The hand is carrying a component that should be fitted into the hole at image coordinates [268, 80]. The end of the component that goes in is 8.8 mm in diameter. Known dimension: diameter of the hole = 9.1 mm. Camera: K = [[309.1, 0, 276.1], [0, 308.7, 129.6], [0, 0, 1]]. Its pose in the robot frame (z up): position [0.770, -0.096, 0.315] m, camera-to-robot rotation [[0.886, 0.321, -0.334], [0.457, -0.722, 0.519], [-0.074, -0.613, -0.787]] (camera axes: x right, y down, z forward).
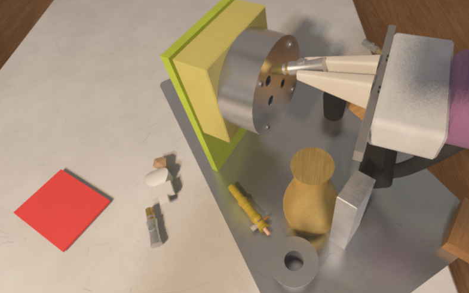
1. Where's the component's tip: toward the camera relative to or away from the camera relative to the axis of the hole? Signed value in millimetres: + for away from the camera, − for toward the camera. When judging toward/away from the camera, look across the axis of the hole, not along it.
0

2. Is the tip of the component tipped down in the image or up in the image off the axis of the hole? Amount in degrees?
Down, 20°

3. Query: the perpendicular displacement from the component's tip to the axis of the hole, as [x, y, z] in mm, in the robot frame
[0.0, -6.4, -6.5]

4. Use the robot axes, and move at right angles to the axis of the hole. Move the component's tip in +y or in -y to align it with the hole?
-y

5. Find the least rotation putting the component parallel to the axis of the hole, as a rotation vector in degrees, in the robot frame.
[0, 17, -11]

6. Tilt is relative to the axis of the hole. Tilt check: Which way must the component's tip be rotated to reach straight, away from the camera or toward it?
The tip must be rotated 5° toward the camera.

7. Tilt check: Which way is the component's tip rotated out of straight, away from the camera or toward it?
The tip is rotated 5° away from the camera.

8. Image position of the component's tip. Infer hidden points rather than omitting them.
(273, 70)

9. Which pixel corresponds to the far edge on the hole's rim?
(270, 81)

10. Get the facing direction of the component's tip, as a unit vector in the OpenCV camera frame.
[-0.90, 0.01, 0.44]

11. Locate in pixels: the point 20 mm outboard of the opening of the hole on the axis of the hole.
(290, 87)

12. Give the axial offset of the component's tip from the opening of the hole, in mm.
2 mm

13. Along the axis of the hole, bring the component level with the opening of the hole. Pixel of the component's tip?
(271, 69)

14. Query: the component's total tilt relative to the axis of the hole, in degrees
20°
